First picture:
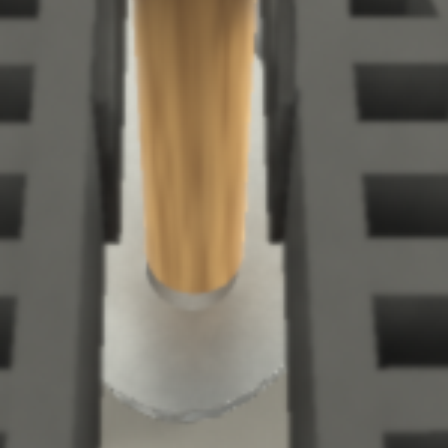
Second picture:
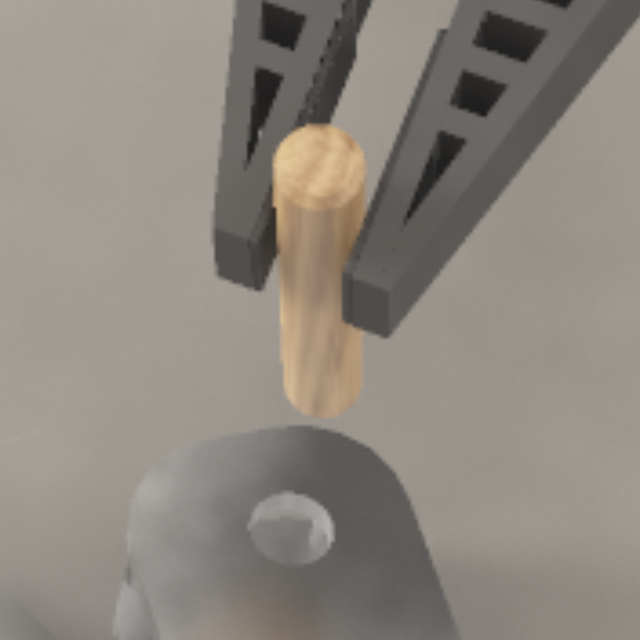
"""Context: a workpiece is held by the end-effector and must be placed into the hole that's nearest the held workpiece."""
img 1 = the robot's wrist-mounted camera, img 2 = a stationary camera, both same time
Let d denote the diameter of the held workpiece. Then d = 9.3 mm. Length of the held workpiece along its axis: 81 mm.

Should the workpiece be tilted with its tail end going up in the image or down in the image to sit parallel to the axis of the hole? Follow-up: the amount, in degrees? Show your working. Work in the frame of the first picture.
Leading end at (194, 254)
30 mm back along its center line: (194, 85)
If it were straight, that would be at (194, 198)
The difference has a component of 116.7 px up in the image
At about 12.44 px/mm, that's 116.7 / 12.44 = 9.4 mm
Its tail end leans asin(9.4 / 30) = 18° that way, so its leading end points down in the image
Answer: 18 degrees down

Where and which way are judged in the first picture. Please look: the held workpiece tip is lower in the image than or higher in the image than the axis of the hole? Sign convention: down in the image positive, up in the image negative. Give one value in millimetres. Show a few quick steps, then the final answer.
Leading end at (194, 254), hole at (192, 262)
Gap along the axis ≈ 28.8 mm
Pushed straight in, it lands at (194, 291)
Its miss has a component of 29.0 px down in the image
Scale that way ≈ 9.09 px/mm
Offset = 29.0 / 9.09 = 3.2 mm
Answer: +3.2
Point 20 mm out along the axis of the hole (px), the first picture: (191, 234)
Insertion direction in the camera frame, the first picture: [0.00, 0.33, 0.94]
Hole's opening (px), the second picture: (291, 529)
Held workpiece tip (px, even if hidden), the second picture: (322, 383)
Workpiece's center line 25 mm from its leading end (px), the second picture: (321, 323)
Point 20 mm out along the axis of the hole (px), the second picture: (308, 444)
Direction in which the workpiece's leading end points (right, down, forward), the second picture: [0.15, 0.37, 0.92]
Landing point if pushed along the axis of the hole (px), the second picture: (298, 508)

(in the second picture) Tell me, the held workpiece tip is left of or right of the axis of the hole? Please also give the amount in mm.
0.3 mm right
